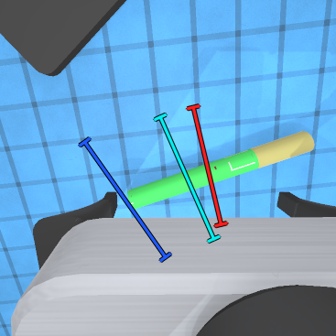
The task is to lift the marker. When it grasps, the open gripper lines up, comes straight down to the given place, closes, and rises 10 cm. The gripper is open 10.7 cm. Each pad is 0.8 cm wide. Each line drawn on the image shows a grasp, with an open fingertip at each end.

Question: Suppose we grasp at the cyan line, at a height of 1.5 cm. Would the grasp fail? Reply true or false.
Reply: true
